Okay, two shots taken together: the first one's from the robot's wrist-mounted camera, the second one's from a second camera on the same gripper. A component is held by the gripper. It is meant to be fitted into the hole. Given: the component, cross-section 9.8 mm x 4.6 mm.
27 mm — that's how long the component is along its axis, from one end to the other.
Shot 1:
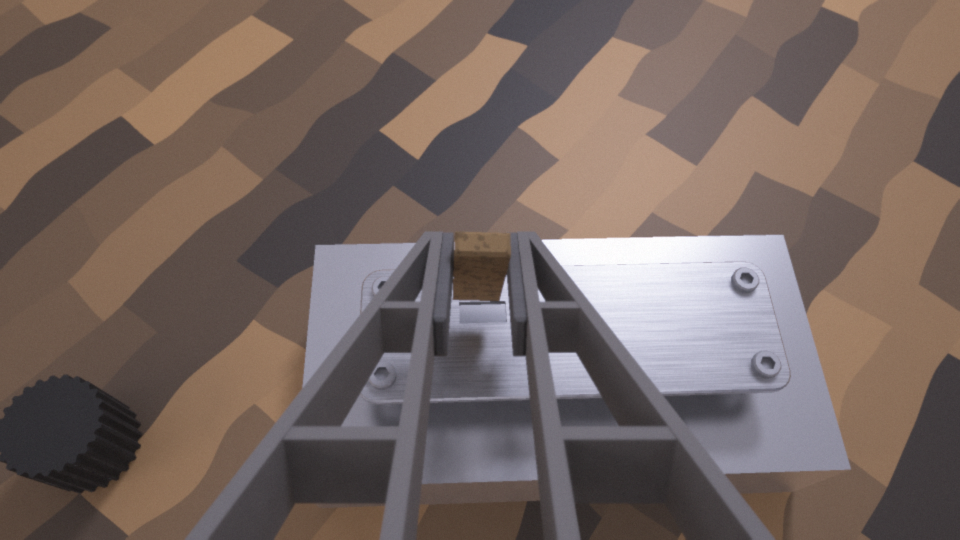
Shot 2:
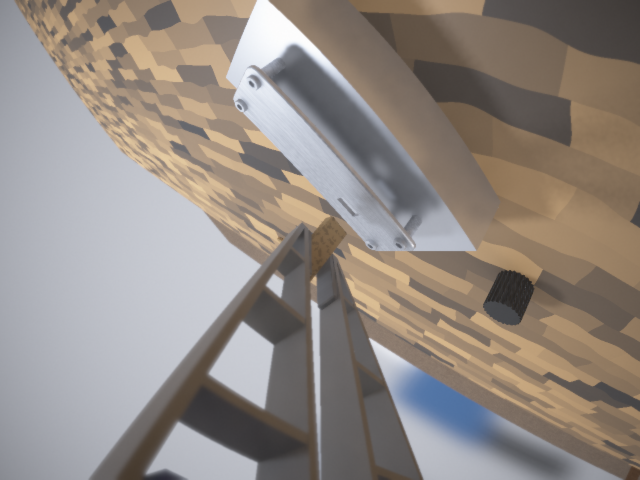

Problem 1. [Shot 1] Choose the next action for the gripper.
Swing the component's back end 2 deg left and 8 deg farther from the camera, pivoting on its tip. Roll it 2 deg counterclockwise, as seen from its back end. Move the component 1.6 mm right and 0.9 mm closer to the camera. Then slide it straight in.
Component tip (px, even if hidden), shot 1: (476, 291)
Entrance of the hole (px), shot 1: (482, 312)
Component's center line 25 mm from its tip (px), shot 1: (482, 246)
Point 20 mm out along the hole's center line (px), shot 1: (485, 270)
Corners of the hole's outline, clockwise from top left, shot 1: (459, 302), (505, 300), (506, 322), (459, 323)
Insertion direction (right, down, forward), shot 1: [-0.02, 0.47, 0.88]
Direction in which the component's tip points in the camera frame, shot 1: [-0.05, 0.34, 0.94]
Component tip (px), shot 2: (337, 224)
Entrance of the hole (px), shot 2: (348, 207)
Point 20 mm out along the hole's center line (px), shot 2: (318, 242)
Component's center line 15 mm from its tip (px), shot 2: (316, 251)
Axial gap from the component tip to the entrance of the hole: 8.6 mm
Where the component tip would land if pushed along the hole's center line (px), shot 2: (349, 210)
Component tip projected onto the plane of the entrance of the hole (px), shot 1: (475, 308)
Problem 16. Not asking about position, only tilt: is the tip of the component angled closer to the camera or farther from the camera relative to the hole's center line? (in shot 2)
Farther
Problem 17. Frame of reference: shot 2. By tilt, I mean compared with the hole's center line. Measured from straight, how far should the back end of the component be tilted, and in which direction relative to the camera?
8°, away from the camera
